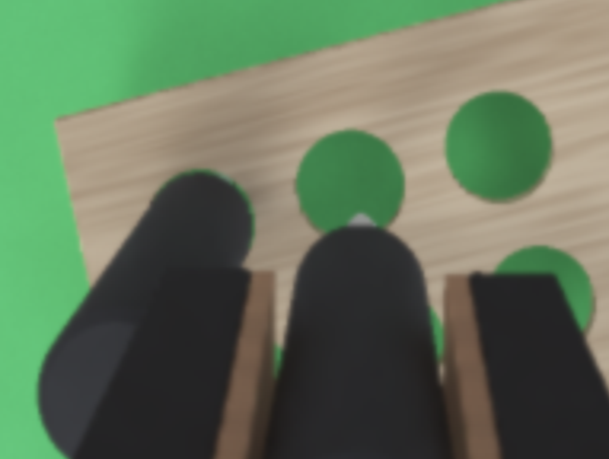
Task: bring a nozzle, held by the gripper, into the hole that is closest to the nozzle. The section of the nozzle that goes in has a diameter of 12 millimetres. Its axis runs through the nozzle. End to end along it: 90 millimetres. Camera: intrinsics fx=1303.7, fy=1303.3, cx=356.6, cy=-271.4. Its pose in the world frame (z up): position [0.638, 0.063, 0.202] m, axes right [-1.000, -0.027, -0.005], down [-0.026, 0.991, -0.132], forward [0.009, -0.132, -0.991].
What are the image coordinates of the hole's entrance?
(350, 186)

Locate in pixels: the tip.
(360, 223)

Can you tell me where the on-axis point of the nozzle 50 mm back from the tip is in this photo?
(359, 356)

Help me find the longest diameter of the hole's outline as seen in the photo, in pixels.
114 px

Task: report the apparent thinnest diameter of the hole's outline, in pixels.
110 px

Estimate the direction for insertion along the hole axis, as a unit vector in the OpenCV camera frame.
[0.01, 0.13, 0.99]

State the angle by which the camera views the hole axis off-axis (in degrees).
12°

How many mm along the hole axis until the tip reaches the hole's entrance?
Hard to tell when looking along the axis: about 0 to 10 mm. A side view would settle it.

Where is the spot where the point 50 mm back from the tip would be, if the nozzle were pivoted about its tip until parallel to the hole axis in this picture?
(359, 356)

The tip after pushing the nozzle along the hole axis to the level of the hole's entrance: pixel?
(360, 213)

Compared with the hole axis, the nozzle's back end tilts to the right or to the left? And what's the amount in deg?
0°

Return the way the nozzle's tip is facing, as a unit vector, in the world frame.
[0.00, 0.00, -1.00]

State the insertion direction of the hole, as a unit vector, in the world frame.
[0.00, 0.00, -1.00]

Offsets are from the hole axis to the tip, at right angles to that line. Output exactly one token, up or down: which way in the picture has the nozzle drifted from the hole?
down

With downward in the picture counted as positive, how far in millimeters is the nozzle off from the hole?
+3.5 mm

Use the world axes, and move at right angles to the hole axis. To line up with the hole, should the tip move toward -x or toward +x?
+x

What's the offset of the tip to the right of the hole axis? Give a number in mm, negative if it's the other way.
1.4

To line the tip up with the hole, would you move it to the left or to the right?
left
